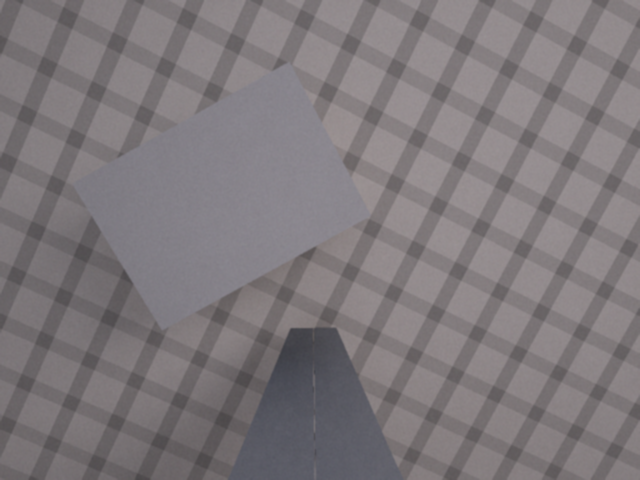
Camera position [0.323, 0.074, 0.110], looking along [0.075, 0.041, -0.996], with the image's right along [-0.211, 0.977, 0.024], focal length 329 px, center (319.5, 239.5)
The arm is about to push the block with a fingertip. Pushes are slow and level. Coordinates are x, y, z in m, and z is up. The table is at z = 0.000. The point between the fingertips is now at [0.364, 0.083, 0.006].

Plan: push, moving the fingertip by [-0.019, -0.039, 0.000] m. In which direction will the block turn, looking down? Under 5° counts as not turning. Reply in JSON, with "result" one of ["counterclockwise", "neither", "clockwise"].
{"result": "clockwise"}

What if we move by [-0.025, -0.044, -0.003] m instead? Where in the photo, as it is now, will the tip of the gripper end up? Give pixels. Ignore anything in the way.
[196, 235]
